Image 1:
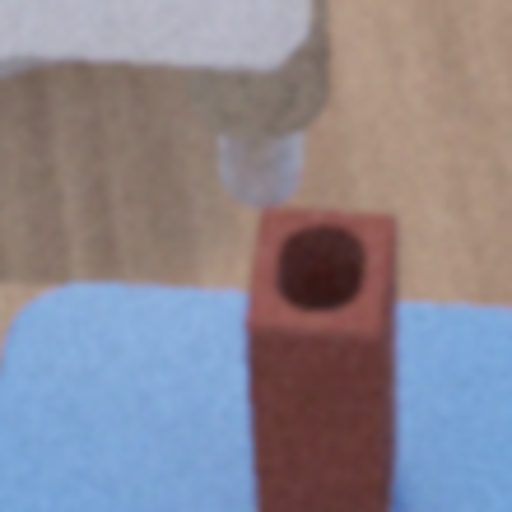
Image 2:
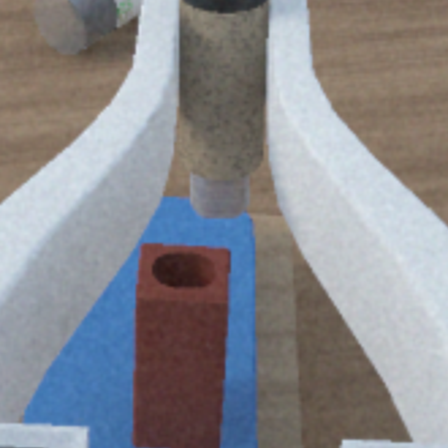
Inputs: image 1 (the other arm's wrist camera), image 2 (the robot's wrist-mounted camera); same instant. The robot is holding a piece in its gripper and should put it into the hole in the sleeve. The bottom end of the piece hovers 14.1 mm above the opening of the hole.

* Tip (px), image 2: (219, 206)
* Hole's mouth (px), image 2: (184, 270)
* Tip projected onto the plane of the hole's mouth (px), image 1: (269, 308)
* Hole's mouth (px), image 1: (320, 267)
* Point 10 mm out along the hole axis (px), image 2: (186, 211)

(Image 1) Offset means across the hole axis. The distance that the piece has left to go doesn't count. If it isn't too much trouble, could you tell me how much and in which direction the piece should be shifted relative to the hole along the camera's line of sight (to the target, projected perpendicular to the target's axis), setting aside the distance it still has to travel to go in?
3.8 mm away from the camera

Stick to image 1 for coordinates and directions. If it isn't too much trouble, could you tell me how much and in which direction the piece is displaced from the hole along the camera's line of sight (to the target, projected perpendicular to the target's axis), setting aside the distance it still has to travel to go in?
3.8 mm toward the camera
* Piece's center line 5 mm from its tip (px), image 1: (260, 120)

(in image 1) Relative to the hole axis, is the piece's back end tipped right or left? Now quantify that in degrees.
0 degrees

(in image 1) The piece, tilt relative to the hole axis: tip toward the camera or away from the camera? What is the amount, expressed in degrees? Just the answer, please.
Toward, 1 degree

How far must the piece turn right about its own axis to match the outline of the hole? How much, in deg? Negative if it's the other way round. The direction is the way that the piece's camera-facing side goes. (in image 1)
-4
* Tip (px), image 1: (262, 173)

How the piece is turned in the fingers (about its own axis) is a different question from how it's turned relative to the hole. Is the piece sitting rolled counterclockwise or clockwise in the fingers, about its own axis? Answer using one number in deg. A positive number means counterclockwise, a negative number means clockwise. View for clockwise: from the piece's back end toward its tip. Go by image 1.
4
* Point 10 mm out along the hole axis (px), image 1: (317, 173)

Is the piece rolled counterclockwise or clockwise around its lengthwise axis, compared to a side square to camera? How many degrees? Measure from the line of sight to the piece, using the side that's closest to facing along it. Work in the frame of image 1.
Clockwise, 4 degrees
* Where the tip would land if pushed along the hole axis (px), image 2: (214, 290)
